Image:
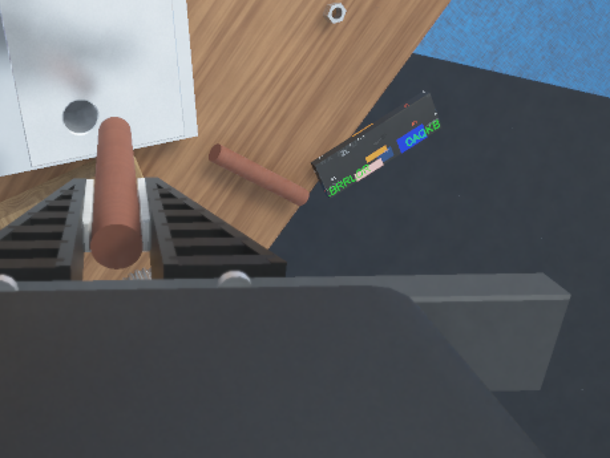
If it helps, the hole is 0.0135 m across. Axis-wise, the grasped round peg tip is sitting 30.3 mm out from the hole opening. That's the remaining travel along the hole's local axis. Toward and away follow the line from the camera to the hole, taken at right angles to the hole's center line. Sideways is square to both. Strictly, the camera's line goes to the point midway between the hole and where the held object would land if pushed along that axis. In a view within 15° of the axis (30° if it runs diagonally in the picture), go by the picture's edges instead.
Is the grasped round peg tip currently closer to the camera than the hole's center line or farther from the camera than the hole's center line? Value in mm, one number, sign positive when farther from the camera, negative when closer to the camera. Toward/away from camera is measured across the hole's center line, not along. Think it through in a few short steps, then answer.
Tip at (114, 132), hole at (80, 117)
Gap along the axis ≈ 30.3 mm
Pushed straight in, it lands at (98, 106)
Its miss has a component of 0.5 px closer to the camera
Scale that way ≈ 2.47 px/mm
Offset = 0.5 / 2.47 = 0.2 mm
Answer: -0.2
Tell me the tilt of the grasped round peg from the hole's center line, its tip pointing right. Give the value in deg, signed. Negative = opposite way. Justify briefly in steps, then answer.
Tip at (114, 132)
50 mm back along its center line: (116, 209)
If it were straight, that would be at (158, 200)
The difference has a component of 41.4 px left
At about 4.29 px/mm, that's 41.4 / 4.29 = 9.7 mm
Its rear end leans asin(9.7 / 50) = 11° that way, so its tip points right
Answer: 11
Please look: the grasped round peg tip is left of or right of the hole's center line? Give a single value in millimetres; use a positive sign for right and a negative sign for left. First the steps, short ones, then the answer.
Tip at (114, 132), hole at (80, 117)
Gap along the axis ≈ 30.3 mm
Pushed straight in, it lands at (98, 106)
Its miss has a component of 20.7 px right
Scale that way ≈ 2.61 px/mm
Offset = 20.7 / 2.61 = 7.9 mm
Answer: 7.9
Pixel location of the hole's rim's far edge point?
(88, 131)
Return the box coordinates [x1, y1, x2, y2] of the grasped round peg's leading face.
[98, 116, 131, 147]
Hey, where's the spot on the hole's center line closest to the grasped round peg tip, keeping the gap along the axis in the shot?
(93, 144)
